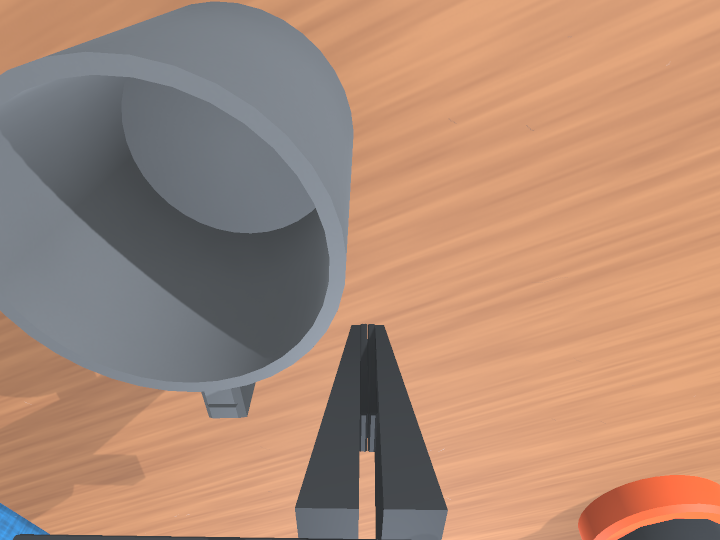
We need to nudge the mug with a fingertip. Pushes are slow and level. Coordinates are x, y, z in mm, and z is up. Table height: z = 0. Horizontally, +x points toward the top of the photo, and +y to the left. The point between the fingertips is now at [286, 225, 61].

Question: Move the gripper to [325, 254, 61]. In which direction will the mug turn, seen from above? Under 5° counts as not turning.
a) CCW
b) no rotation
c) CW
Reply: a

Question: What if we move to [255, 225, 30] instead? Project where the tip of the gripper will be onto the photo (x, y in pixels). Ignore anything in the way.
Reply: [366, 346]

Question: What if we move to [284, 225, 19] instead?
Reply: [366, 266]

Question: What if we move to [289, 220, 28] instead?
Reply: [380, 269]
